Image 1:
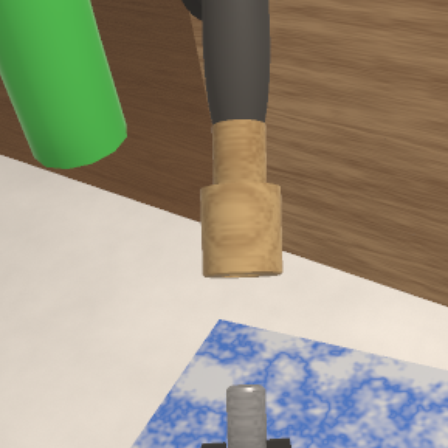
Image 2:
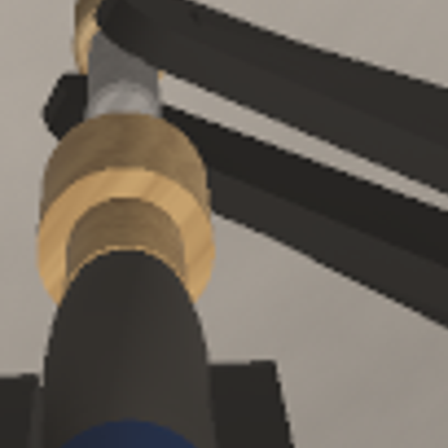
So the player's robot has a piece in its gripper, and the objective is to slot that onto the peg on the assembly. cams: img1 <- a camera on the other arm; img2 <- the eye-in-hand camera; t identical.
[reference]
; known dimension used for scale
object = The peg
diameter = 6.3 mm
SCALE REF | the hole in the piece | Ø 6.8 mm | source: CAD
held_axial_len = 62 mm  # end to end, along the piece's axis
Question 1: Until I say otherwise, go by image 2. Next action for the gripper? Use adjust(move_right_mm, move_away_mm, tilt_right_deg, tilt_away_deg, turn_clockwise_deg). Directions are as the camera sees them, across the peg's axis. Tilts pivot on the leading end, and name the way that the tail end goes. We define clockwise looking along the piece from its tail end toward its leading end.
adjust(0.0, 0.0, 0, 0, 0)
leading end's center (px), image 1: (242, 275)
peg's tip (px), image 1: (245, 385)
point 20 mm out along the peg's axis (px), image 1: (242, 258)
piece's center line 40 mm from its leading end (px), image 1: (235, 12)
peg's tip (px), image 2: (123, 119)
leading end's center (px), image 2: (124, 188)
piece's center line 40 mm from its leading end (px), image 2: (127, 414)
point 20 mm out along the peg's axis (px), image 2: (124, 201)
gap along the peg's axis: 17 mm
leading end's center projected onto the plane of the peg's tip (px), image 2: (123, 119)
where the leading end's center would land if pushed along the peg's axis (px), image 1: (245, 385)
